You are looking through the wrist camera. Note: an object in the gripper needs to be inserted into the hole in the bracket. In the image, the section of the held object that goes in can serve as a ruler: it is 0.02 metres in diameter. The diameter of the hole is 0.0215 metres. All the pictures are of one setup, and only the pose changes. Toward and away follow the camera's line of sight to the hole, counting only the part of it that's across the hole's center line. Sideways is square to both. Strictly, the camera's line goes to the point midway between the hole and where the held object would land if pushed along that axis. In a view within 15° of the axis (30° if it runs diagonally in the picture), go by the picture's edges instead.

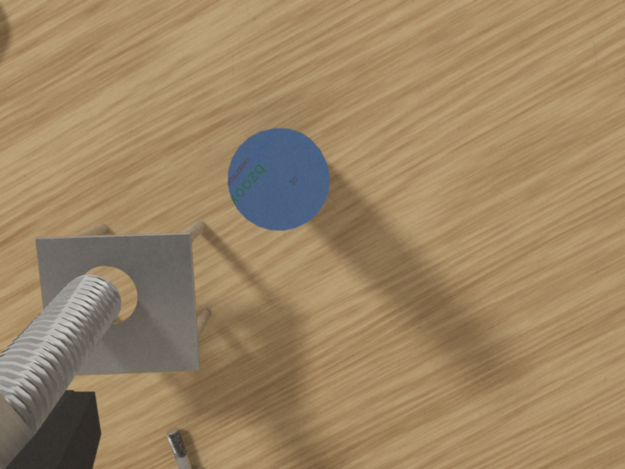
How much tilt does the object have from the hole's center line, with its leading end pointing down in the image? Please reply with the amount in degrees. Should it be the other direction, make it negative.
-10
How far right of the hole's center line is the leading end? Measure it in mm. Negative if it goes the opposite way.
-3
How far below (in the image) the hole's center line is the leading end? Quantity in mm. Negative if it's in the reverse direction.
0
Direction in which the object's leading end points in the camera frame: [0.00, -0.34, 0.94]
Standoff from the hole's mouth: 4 mm

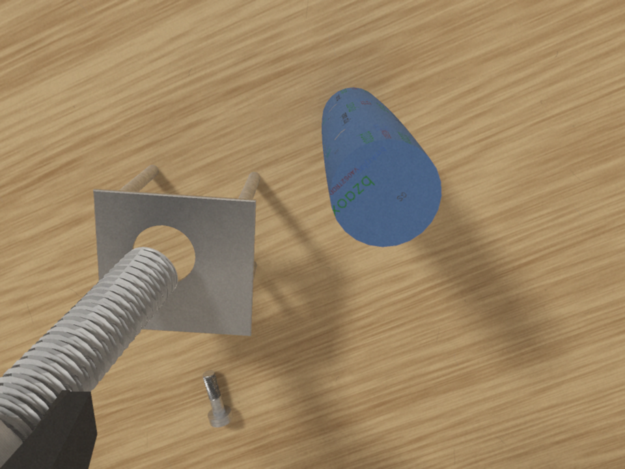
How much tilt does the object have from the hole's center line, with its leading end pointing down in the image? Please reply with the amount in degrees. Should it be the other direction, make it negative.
-11
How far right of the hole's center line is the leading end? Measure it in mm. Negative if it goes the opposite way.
-3
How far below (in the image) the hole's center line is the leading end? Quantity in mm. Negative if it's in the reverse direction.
3
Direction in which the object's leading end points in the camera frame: [0.26, -0.50, 0.83]
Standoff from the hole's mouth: 6 mm

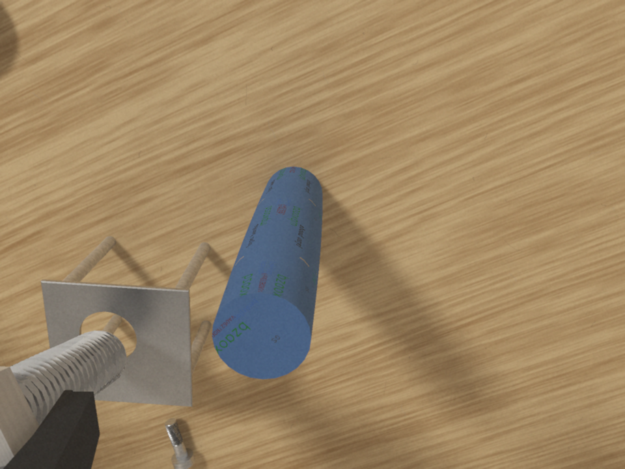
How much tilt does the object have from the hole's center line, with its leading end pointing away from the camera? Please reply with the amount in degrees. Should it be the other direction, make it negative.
18
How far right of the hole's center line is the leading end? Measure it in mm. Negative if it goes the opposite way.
2
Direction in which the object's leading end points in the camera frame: [0.01, -0.02, 1.00]
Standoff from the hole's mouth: 13 mm

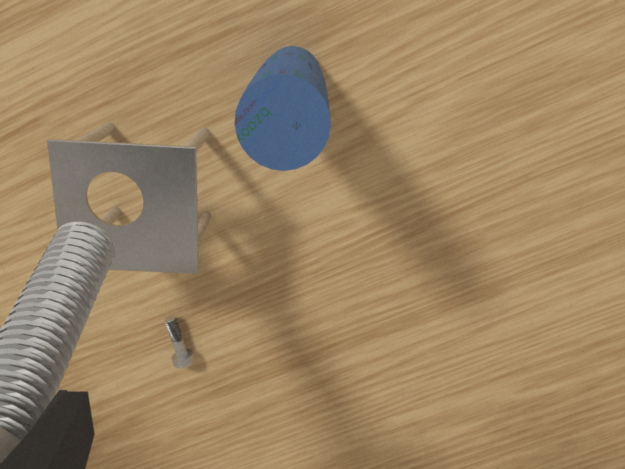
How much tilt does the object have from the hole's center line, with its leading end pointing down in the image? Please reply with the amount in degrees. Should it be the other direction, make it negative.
-18
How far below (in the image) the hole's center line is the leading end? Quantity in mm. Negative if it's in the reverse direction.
5
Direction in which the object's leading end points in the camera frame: [0.01, -0.64, 0.77]
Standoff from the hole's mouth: 32 mm

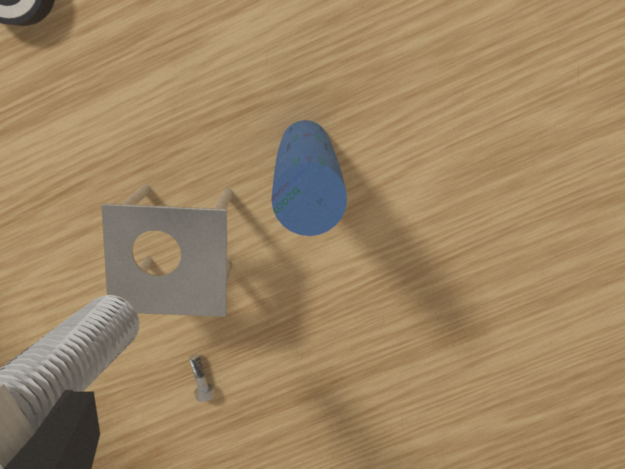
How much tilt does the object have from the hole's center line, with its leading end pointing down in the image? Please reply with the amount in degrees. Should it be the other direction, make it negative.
5
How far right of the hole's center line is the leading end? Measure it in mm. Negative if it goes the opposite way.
-2
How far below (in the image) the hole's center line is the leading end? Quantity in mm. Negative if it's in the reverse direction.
5
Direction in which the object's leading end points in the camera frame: [0.07, -0.22, 0.97]
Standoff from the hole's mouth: 57 mm

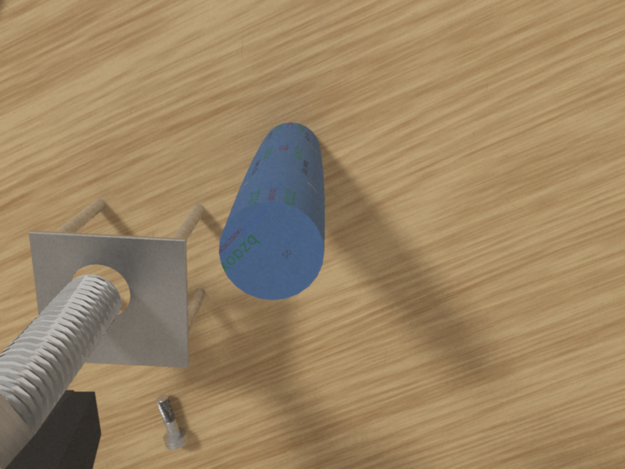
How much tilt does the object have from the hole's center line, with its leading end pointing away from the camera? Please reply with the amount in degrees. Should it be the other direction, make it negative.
0
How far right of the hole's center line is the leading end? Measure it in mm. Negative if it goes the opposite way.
0
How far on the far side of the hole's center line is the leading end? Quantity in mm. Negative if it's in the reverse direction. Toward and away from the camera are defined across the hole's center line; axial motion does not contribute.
0
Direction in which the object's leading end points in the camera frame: [0.00, -0.34, 0.94]
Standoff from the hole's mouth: 6 mm

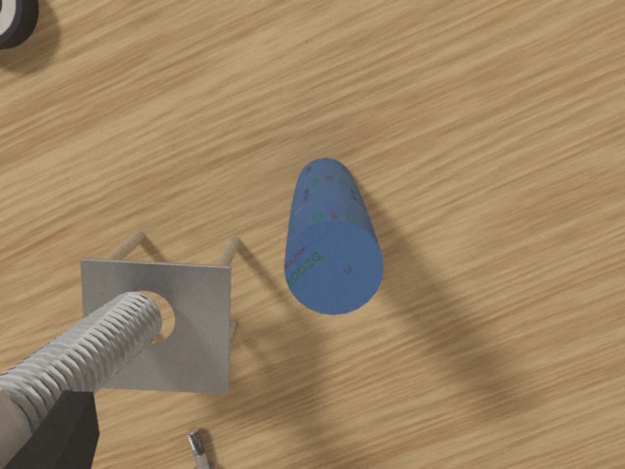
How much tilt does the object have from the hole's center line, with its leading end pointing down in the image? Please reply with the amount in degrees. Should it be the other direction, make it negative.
1
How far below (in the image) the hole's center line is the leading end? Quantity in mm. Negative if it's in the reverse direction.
-4
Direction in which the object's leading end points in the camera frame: [0.18, -0.24, 0.95]
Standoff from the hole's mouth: 10 mm
